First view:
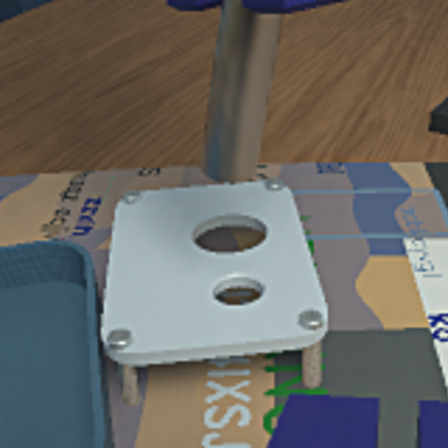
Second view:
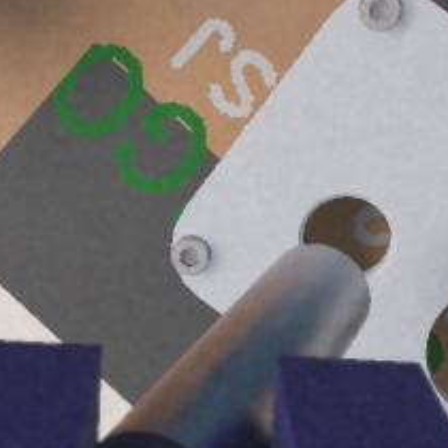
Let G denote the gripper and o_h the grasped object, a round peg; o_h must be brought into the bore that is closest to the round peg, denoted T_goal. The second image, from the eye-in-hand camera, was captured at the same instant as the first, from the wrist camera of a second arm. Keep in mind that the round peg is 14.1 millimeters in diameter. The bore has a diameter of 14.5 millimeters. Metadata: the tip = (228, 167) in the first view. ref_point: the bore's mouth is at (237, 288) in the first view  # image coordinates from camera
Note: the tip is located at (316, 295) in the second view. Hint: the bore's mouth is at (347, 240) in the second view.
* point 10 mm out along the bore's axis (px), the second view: (346, 257)

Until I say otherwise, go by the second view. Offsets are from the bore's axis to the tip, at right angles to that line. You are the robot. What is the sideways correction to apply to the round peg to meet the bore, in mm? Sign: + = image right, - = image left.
+4 mm

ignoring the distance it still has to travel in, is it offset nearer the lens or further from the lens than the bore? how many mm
nearer the lens, 3 mm
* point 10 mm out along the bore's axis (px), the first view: (235, 259)
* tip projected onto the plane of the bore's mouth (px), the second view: (325, 217)
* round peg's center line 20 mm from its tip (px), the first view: (238, 97)
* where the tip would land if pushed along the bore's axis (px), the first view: (236, 299)

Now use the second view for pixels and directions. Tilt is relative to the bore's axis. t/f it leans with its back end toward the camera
false

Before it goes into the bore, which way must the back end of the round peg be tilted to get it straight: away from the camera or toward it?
The back end must be tilted 2° toward the camera.
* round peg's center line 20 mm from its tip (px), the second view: (271, 352)

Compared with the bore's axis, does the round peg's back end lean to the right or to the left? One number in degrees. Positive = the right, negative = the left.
-13
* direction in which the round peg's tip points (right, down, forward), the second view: [0.41, -0.25, 0.88]
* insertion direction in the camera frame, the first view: [-0.04, 0.81, 0.58]
